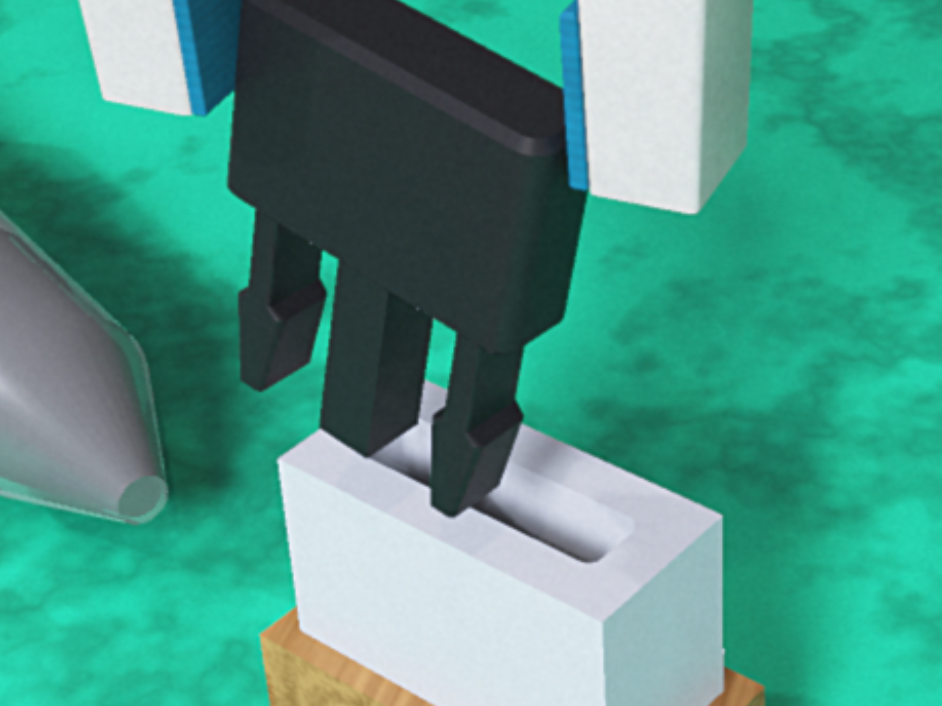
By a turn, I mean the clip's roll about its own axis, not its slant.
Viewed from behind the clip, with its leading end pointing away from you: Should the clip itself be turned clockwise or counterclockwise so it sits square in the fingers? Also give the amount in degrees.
counterclockwise, 13 deg

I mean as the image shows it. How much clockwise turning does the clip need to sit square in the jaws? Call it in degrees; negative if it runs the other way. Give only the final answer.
-13
